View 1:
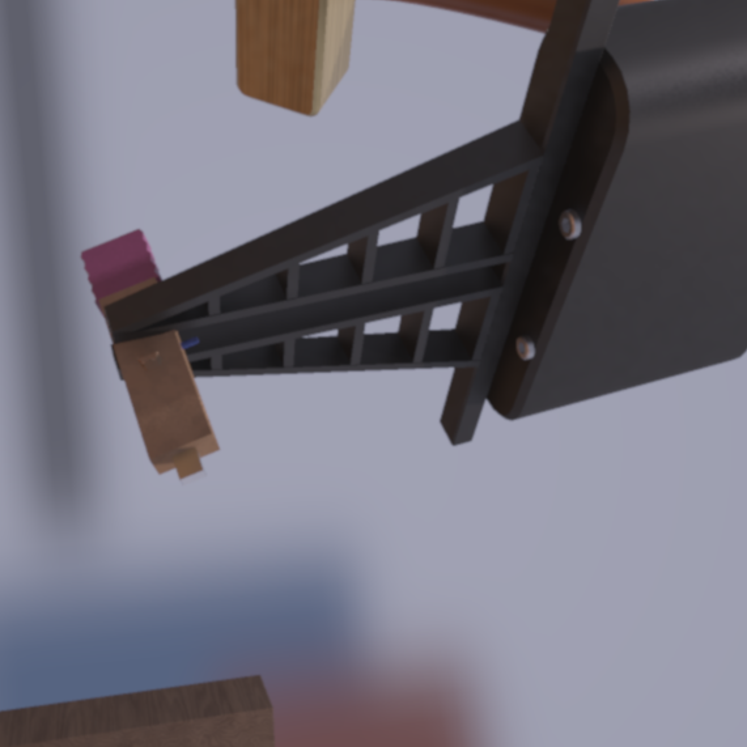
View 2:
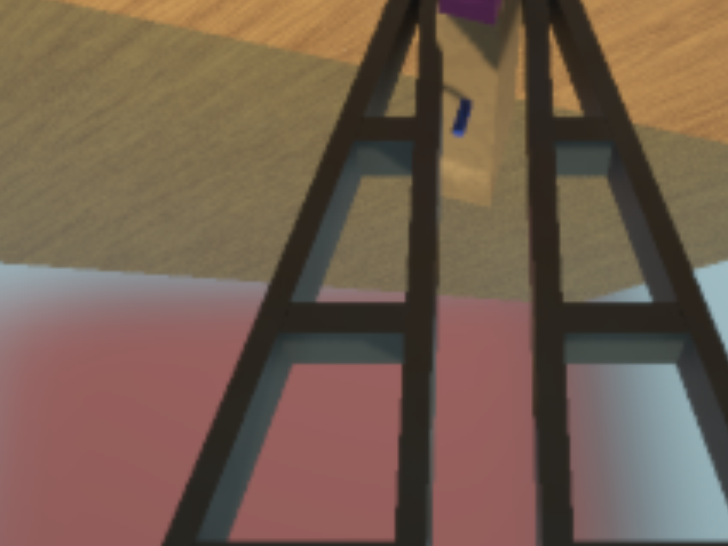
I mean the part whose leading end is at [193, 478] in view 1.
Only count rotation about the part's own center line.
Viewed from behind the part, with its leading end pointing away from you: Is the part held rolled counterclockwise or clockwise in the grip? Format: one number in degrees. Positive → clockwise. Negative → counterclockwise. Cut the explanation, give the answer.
14
